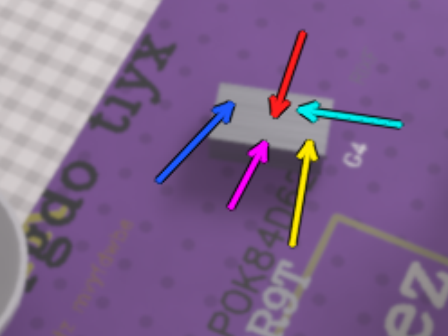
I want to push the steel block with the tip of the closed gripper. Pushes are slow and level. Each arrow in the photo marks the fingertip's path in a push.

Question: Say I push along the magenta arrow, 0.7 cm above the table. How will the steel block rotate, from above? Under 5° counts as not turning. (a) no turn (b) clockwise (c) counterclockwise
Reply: a
